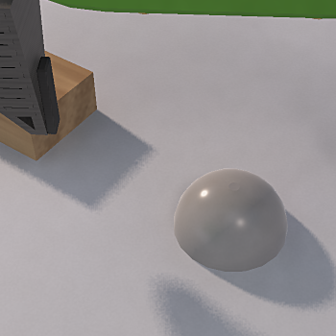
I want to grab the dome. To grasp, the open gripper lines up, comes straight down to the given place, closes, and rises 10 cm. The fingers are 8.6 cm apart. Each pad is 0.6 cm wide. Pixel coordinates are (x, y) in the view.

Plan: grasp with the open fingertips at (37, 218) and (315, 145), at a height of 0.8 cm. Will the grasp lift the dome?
No
